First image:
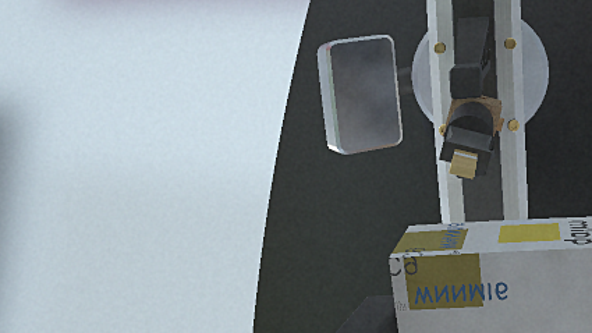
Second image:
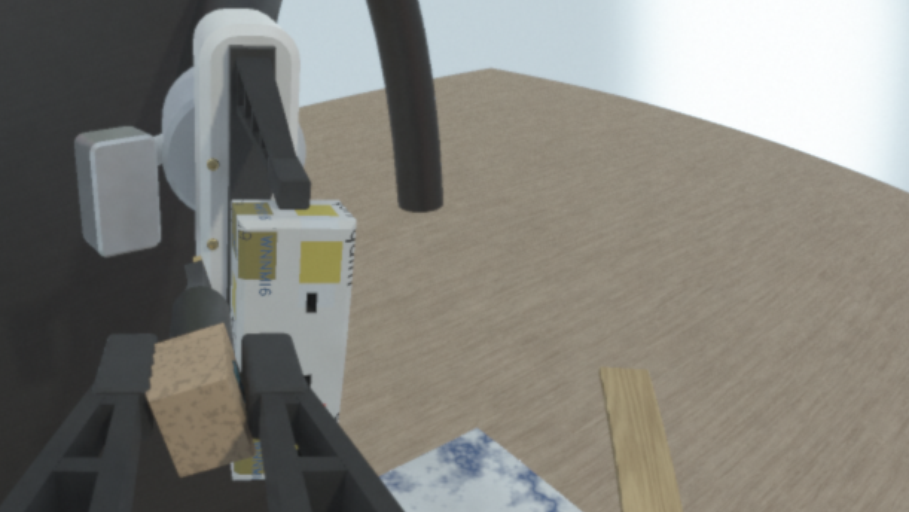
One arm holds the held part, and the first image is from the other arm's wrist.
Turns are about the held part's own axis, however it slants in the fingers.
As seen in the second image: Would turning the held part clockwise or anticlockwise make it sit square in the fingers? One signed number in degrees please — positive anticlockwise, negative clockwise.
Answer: -18.3
